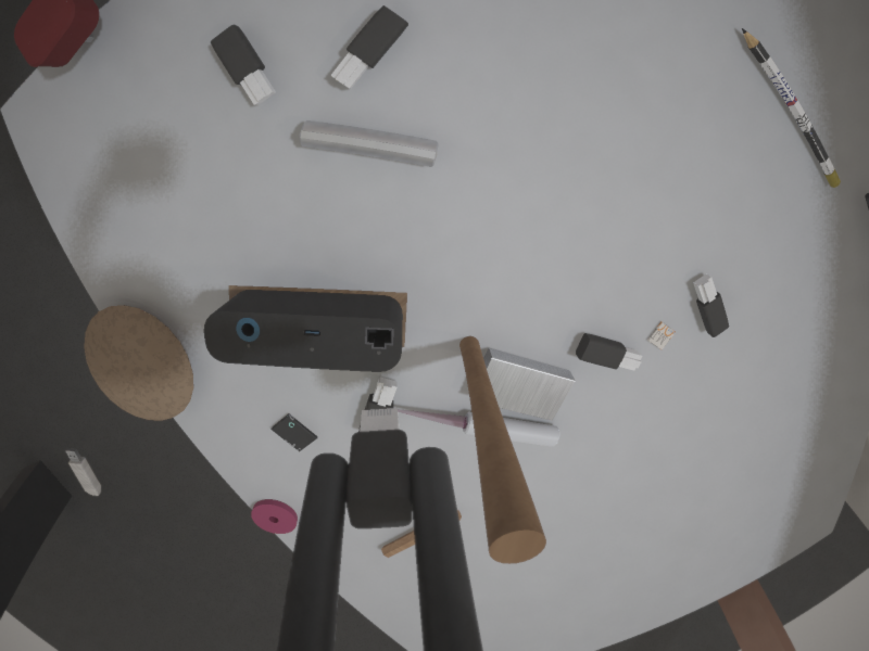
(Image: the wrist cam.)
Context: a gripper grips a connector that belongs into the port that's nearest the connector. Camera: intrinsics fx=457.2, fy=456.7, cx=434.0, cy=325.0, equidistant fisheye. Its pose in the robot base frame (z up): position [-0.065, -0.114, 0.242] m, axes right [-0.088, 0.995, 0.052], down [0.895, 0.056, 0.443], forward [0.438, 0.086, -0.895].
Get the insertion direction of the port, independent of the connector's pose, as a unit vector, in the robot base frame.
[0.14, 0.00, -0.99]
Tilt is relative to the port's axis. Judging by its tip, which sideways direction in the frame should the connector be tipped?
Right
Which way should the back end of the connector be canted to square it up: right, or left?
It should be canted left.
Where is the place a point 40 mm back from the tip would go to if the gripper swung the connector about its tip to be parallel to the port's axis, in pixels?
(374, 495)
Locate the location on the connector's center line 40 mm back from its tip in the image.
(379, 502)
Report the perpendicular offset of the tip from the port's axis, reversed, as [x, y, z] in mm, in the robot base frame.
[0.5, -4.2, 0.1]
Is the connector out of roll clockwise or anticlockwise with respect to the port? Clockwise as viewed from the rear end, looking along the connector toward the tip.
anticlockwise
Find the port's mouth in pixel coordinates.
(379, 336)
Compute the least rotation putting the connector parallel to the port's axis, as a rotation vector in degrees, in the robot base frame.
[2, -4, 0]
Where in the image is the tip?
(380, 417)
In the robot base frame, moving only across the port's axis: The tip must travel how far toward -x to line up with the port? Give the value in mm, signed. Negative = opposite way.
-1
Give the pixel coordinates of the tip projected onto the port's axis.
(367, 417)
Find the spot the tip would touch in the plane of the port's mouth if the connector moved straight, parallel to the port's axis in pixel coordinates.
(388, 335)
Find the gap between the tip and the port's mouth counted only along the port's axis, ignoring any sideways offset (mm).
78 mm
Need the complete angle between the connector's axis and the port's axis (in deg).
4°
